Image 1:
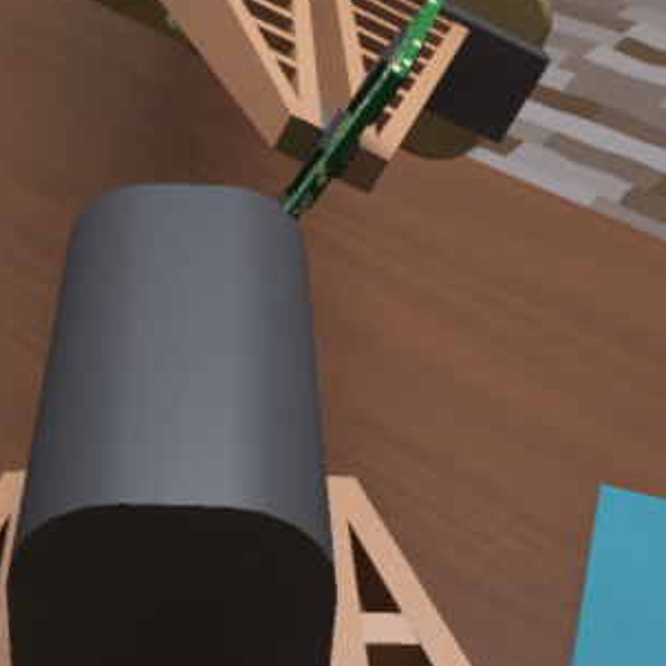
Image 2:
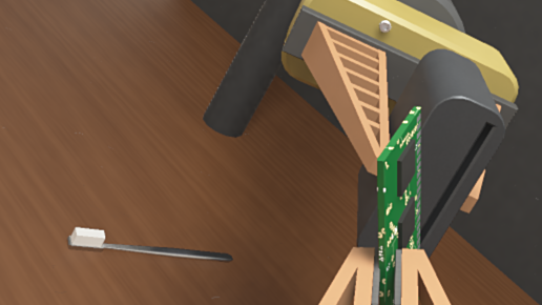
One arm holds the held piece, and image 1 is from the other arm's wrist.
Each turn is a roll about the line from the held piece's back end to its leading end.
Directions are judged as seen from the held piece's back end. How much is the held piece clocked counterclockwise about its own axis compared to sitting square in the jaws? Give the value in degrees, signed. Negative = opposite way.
3
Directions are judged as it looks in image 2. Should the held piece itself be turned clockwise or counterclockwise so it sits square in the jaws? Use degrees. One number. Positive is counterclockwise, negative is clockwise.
-3
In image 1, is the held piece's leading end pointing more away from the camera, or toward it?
toward
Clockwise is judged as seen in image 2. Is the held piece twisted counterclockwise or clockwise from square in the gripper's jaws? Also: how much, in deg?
counterclockwise, 3°
